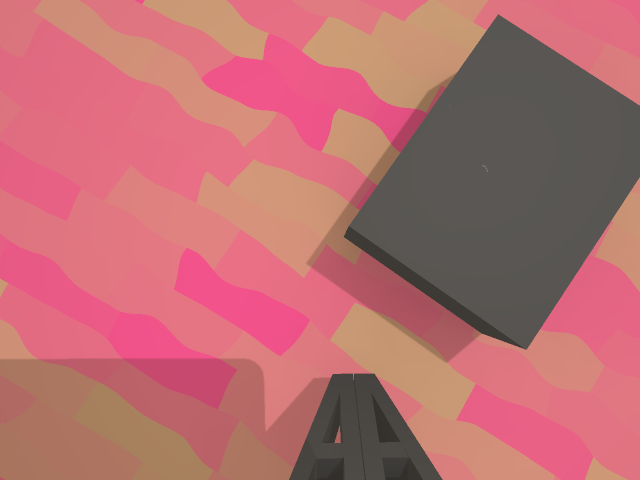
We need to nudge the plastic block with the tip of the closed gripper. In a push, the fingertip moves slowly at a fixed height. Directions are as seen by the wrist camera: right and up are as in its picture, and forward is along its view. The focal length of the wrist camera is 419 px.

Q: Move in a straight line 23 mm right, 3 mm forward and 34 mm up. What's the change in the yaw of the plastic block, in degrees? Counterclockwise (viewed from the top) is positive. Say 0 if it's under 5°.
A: 0

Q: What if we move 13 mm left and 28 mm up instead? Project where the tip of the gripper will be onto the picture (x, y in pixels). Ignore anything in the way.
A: (298, 269)

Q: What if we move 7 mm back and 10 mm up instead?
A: (355, 354)

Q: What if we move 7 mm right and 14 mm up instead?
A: (382, 329)

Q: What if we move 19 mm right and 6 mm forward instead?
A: (427, 381)
